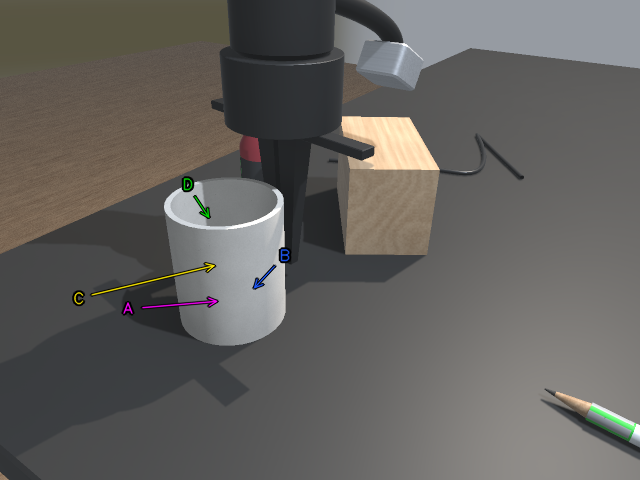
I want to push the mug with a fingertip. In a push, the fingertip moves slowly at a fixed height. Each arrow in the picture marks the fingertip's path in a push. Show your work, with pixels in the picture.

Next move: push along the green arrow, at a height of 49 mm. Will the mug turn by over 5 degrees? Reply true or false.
Center of mass: (227, 261)
Path: (194, 196) to (208, 217)
The line of the push goes through the center of mass.
That leaves almost no lever to turn it.
Answer: false
